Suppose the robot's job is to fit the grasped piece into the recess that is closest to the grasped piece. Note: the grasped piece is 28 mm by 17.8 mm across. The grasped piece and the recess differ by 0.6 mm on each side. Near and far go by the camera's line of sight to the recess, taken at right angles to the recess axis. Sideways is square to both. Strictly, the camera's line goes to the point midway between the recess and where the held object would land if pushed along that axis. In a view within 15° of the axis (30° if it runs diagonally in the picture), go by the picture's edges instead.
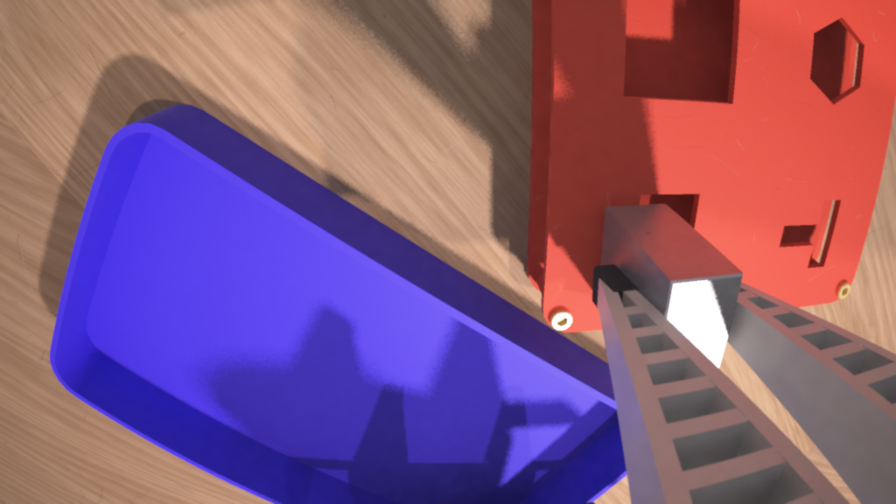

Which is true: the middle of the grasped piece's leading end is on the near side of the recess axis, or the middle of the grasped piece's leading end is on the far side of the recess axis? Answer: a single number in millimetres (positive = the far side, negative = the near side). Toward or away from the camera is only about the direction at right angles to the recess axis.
-6.5

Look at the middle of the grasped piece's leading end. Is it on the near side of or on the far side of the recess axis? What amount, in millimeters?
6.5 mm to the near side

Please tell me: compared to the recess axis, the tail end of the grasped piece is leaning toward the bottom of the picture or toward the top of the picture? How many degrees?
0°

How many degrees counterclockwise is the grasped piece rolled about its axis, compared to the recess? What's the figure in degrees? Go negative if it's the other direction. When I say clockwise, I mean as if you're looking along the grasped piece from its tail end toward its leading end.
2

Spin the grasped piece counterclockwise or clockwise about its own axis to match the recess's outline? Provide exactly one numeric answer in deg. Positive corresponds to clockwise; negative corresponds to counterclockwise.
2

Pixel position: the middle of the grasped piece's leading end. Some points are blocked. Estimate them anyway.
(630, 251)

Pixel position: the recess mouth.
(664, 242)

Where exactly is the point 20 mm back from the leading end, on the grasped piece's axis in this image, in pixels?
(659, 286)

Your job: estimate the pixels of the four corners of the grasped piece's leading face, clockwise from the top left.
(606, 207), (662, 204), (651, 290), (598, 296)

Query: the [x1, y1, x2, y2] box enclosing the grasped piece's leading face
[598, 204, 662, 296]

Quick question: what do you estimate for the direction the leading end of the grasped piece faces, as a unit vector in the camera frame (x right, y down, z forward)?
[-0.05, -0.43, 0.90]

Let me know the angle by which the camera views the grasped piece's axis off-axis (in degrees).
34

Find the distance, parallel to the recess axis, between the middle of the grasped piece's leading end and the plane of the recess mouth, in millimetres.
1.0 mm

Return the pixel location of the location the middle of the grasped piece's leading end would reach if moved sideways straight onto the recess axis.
(665, 243)

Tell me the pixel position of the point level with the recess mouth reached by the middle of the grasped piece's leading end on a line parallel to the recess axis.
(629, 250)
